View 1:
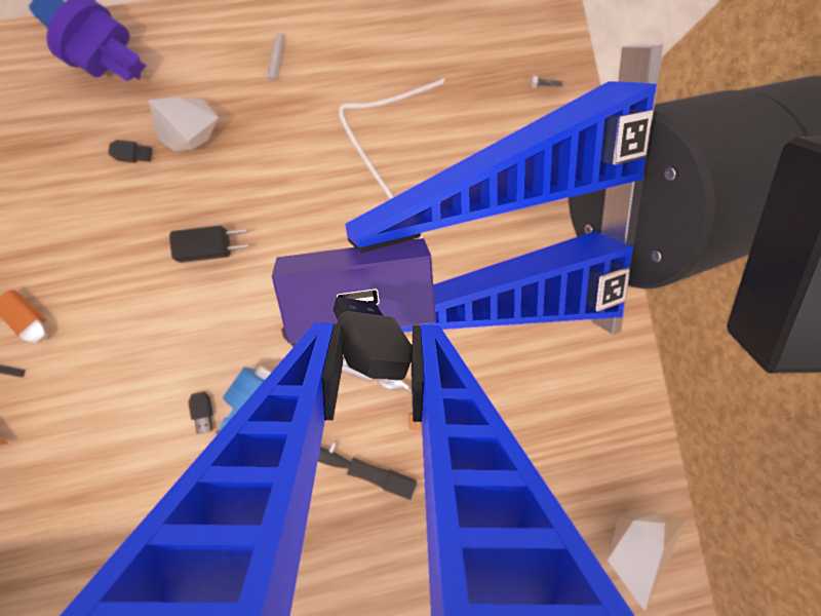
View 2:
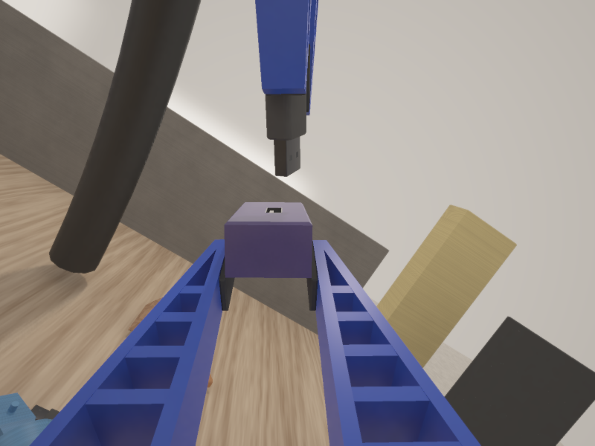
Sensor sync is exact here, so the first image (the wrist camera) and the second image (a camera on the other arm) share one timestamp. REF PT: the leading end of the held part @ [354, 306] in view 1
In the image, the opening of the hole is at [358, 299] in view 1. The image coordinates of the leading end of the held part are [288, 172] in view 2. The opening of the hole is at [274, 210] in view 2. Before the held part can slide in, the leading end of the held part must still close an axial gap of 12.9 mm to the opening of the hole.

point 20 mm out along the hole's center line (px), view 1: [360, 332]
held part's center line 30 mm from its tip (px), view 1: [385, 364]
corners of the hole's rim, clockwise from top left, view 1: [337, 295], [376, 289], [378, 303], [339, 308]
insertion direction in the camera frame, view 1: [-0.13, -0.48, 0.87]
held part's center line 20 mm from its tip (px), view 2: [286, 110]
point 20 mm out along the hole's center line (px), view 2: [274, 150]
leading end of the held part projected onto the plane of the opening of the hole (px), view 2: [287, 209]
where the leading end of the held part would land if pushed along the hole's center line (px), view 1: [352, 286]
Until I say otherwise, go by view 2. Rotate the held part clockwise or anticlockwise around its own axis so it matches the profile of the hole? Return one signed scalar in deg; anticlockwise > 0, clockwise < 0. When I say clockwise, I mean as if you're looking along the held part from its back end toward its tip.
24
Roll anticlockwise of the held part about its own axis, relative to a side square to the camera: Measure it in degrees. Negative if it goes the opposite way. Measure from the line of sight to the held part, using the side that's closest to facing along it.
-23
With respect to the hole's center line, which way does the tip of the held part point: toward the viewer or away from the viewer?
away
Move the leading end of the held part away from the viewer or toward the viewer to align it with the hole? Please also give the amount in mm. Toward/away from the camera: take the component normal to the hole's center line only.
toward, 1.0 mm
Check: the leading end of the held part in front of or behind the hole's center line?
behind
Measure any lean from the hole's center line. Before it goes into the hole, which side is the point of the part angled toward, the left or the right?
It's angled toward the right.
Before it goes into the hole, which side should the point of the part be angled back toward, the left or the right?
It should be angled back toward the left.
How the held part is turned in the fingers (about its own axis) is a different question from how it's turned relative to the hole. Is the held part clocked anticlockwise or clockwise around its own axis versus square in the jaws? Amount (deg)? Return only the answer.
clockwise, 17°
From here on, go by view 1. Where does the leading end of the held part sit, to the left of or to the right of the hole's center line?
left
